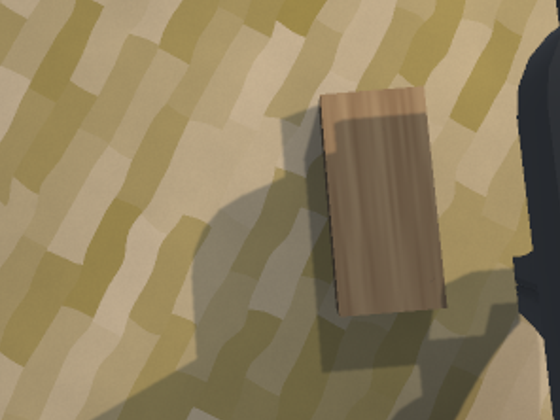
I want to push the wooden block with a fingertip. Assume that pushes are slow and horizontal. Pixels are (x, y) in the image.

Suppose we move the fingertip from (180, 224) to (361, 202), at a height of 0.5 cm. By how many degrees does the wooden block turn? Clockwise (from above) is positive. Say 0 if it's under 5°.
0
